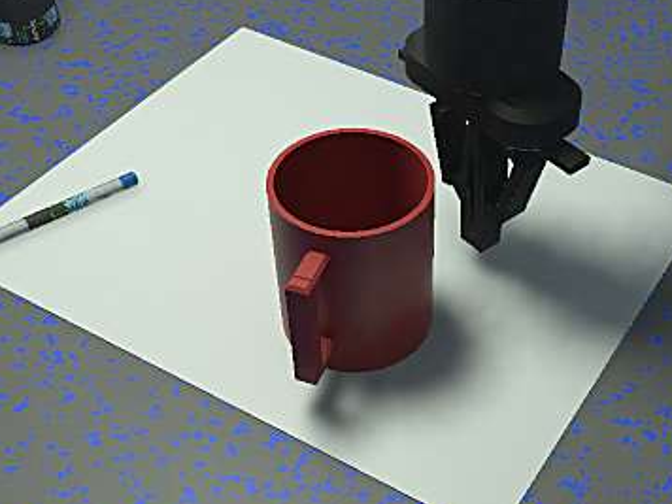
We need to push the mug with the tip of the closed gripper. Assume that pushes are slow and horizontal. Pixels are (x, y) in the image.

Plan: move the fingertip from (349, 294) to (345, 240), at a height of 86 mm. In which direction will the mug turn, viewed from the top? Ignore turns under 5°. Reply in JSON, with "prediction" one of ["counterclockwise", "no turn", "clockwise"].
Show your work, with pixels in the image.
In the image, it goes mostly up.
The center of mass is at (350, 268). Projected to the push's height, it's at (347, 209).
The push's line passes through the center of mass.
Pushing up, through the center of mass, slides it with almost no turn.
Answer: {"prediction": "no turn"}
